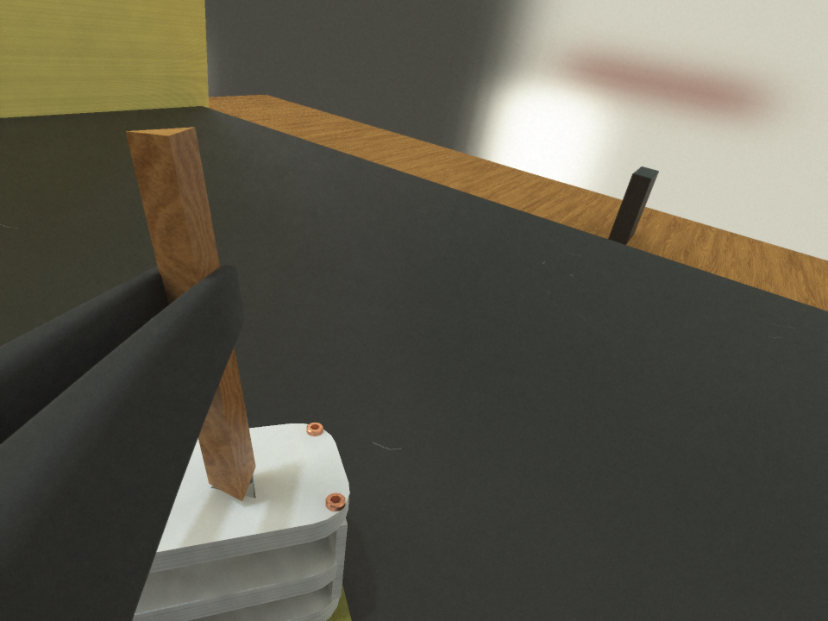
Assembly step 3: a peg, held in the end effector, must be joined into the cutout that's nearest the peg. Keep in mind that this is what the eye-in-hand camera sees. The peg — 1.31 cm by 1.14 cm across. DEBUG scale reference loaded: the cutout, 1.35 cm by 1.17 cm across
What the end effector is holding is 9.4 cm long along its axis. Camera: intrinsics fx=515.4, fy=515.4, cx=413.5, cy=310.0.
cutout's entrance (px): (239, 483)
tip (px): (235, 483)
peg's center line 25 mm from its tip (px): (221, 411)
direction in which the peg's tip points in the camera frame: [0.00, 0.90, 0.44]
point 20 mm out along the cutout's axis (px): (238, 426)
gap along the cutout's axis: 1.9 mm
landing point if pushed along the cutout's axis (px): (236, 488)
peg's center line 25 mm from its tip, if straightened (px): (233, 409)
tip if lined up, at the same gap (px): (239, 478)
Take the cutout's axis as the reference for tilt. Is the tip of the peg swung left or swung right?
It's swung right.
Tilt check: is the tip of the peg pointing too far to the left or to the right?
right
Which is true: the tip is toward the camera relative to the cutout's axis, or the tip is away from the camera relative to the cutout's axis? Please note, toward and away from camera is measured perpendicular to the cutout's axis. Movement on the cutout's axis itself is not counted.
toward
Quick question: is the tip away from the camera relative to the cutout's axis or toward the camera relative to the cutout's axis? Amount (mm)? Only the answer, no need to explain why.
2.0 mm toward
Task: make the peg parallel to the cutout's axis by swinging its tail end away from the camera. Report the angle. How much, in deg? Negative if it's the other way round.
0
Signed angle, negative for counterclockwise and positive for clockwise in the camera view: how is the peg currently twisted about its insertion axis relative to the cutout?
20°
